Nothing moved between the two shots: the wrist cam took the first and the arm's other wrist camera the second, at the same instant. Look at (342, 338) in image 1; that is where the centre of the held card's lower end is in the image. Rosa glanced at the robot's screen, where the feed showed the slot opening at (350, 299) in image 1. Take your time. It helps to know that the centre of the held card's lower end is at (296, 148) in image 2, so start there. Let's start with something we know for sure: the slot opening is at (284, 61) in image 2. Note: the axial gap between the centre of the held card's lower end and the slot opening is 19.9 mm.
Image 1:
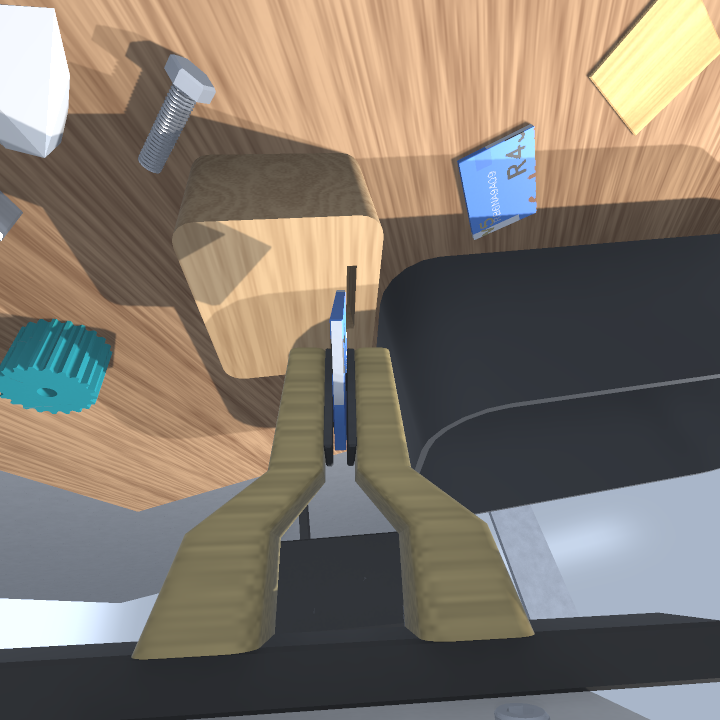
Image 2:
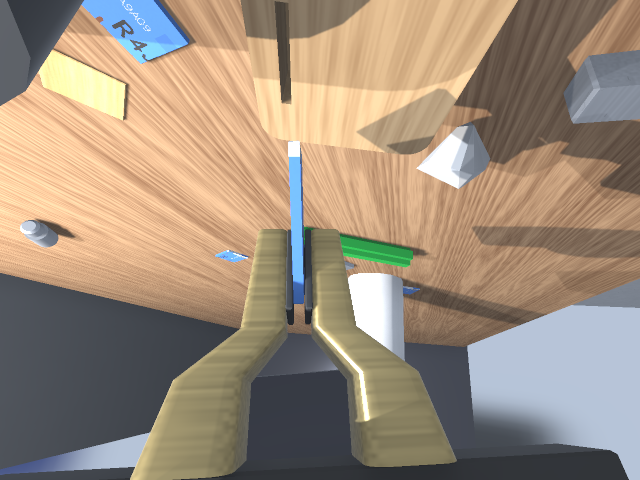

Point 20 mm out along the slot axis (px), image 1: (361, 350)
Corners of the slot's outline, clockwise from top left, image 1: (346, 266), (356, 265), (354, 328), (345, 328)
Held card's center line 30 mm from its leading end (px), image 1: (338, 384)
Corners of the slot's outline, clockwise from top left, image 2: (274, 1), (288, 2), (291, 104), (281, 103)
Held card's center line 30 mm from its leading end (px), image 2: (300, 277)
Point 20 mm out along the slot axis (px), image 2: (270, 128)
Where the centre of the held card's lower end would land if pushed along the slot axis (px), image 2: (306, 84)
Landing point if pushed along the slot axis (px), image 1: (333, 286)

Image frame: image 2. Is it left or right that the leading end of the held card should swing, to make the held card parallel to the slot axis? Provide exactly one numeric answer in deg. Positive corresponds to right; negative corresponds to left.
13

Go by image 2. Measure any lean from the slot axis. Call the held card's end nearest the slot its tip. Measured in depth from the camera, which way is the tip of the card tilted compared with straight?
Toward the camera

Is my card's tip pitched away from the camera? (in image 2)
No.

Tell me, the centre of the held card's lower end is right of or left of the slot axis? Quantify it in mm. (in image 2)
Right, 6.1 mm

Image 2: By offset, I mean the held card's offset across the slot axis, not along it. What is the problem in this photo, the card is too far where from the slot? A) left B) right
B

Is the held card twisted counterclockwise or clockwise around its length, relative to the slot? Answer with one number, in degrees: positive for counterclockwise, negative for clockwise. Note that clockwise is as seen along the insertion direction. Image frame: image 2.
0

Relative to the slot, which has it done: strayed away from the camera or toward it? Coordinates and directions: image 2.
away

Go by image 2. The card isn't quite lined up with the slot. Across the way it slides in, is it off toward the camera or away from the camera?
away
